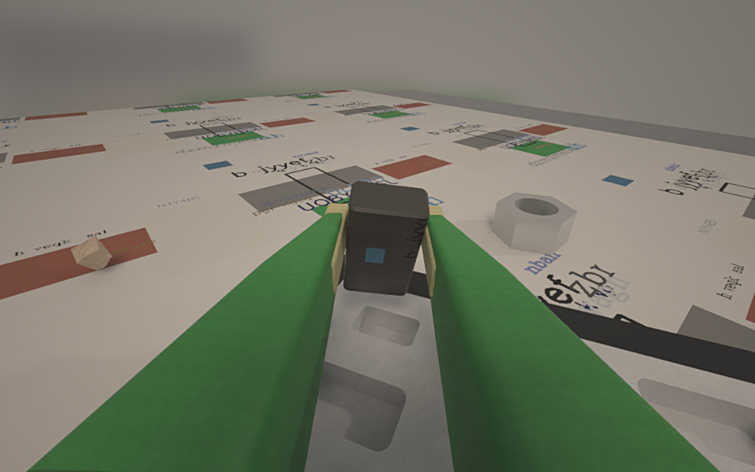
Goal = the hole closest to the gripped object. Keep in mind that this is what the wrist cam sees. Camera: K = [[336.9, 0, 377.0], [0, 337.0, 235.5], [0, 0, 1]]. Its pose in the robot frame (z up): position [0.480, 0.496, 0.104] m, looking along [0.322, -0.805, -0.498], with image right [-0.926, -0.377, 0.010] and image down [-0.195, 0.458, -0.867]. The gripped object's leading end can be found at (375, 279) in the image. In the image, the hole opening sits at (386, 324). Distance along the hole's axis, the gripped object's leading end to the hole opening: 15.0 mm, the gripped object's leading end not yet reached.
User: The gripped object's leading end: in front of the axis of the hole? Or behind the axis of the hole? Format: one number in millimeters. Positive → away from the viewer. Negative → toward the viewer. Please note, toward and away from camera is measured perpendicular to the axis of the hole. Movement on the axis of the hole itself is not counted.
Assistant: 5.3
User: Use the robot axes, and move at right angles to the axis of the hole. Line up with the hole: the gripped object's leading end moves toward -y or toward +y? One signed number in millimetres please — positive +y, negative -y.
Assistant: 3.6
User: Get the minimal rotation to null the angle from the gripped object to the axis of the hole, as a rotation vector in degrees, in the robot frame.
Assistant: [12, 11, 0]
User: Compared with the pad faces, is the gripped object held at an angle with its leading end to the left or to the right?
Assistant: left
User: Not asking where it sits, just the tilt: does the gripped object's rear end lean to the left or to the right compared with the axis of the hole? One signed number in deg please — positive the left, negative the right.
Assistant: -6
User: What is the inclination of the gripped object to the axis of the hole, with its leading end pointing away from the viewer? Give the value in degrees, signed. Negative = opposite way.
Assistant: 16
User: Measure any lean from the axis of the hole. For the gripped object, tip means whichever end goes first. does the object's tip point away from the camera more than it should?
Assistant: yes
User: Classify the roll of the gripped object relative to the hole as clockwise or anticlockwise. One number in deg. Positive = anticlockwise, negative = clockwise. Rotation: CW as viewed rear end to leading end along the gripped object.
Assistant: 21
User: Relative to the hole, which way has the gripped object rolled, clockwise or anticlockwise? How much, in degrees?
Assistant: 21° anticlockwise
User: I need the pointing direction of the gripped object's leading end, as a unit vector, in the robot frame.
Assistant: [0.20, -0.21, -0.96]
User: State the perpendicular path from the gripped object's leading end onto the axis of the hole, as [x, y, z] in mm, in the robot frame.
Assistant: [-5.5, 3.6, 0.0]
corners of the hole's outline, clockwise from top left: (365, 304), (421, 320), (410, 348), (349, 328)
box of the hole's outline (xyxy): [349, 304, 421, 348]
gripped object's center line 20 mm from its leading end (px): (382, 237)
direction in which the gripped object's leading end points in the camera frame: [-0.11, 0.70, 0.71]
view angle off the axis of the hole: 45°
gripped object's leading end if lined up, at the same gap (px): (387, 289)
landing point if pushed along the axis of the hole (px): (375, 313)
